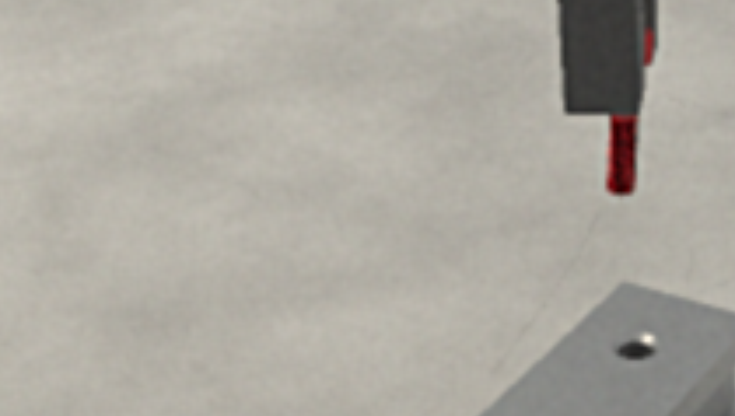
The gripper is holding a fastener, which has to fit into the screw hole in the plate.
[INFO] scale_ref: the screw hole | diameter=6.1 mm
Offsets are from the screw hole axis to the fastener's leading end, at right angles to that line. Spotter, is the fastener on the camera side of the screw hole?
No
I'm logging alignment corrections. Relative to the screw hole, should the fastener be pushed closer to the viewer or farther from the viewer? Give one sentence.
It should be pushed closer to the viewer.
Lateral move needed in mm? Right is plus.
1.8 mm
